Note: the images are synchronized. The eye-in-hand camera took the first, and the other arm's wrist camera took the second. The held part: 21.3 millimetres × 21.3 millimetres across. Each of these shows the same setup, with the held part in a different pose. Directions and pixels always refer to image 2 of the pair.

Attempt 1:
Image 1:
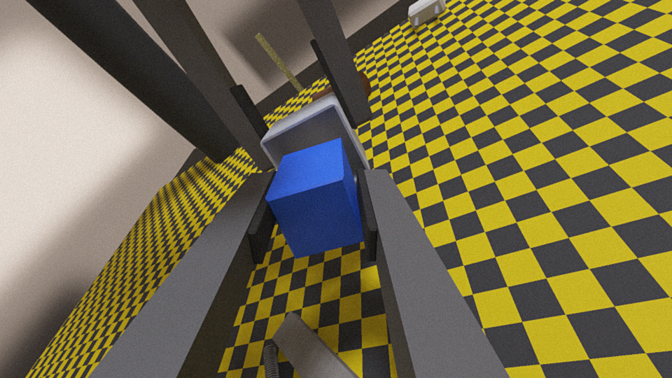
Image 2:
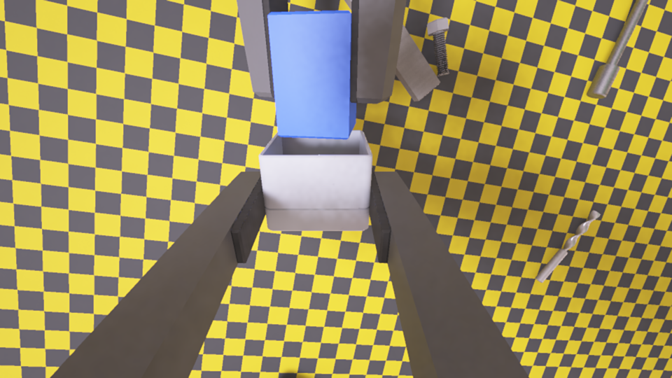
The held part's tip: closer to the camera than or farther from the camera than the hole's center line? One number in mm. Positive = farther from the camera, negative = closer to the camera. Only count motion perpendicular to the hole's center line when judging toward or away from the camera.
4.5
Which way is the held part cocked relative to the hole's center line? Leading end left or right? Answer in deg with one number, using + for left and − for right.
0
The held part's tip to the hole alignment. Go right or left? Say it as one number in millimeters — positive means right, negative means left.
-0.7
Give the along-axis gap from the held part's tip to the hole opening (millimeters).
2.2 mm

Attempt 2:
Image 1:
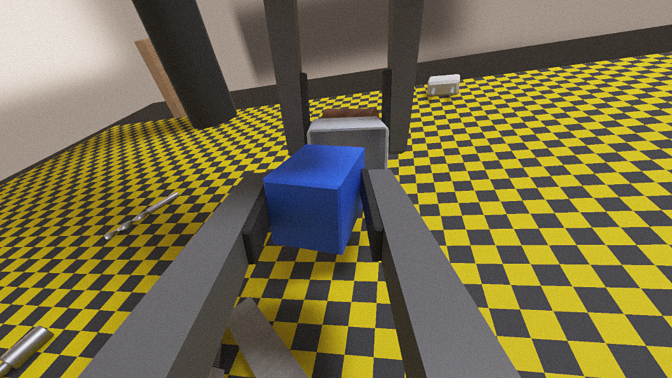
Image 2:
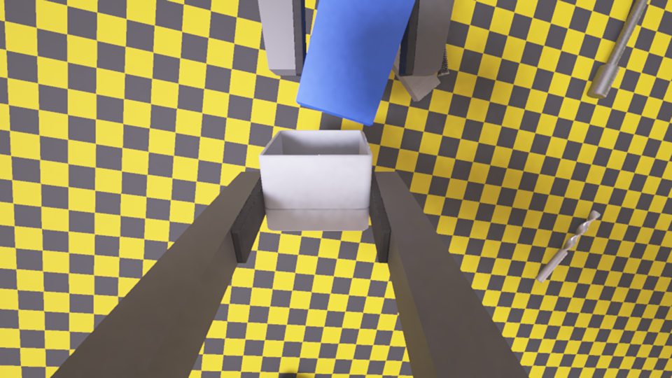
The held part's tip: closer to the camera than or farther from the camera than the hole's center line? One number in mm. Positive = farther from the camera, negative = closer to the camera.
-0.9
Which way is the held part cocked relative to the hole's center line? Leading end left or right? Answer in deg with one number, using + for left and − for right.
17
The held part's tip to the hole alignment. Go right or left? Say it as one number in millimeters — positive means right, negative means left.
-5.1
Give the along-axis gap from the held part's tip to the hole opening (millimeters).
9.4 mm

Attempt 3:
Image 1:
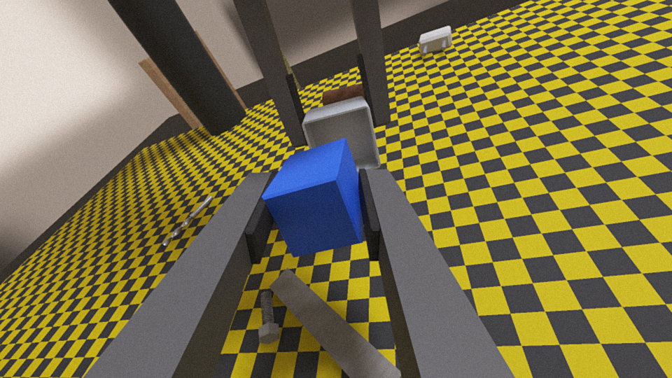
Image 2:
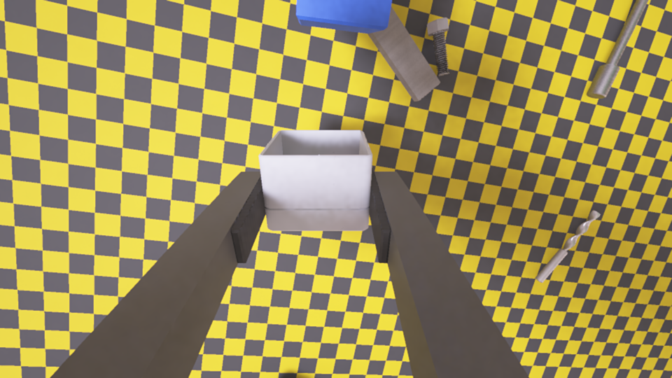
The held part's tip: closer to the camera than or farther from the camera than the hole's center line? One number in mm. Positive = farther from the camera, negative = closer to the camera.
-2.3
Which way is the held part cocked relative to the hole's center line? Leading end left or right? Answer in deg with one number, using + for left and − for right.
6
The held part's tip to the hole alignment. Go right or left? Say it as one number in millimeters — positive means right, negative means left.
-6.2
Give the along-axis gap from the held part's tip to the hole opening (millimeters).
31.3 mm

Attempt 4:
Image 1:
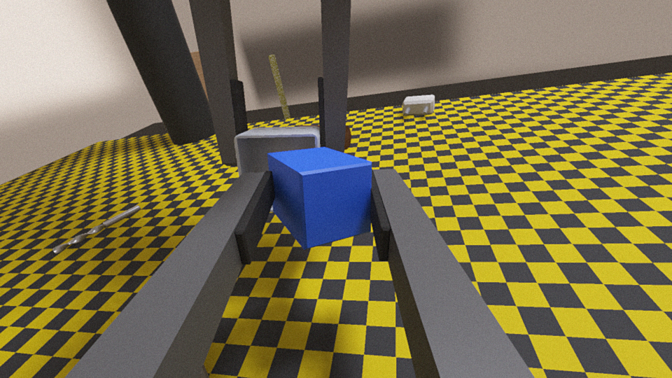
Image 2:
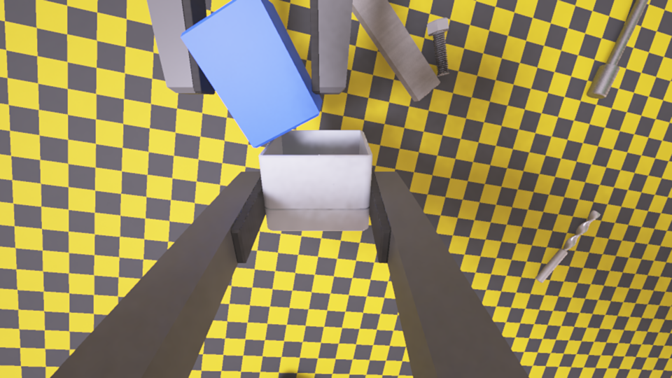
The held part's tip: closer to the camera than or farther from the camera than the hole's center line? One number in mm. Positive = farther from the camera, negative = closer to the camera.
1.0
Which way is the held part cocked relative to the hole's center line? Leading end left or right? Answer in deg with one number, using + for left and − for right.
-27
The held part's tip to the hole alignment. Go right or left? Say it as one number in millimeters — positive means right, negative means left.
8.0
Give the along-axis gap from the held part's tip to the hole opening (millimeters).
5.3 mm
